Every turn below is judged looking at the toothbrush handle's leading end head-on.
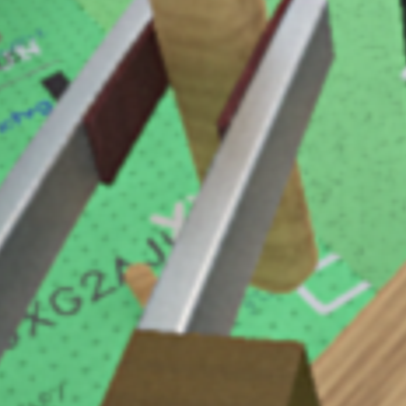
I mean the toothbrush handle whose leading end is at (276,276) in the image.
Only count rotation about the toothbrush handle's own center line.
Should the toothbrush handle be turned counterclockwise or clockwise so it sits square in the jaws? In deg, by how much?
Clockwise, 13 degrees
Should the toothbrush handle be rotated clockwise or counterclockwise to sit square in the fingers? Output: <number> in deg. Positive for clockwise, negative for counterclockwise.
13
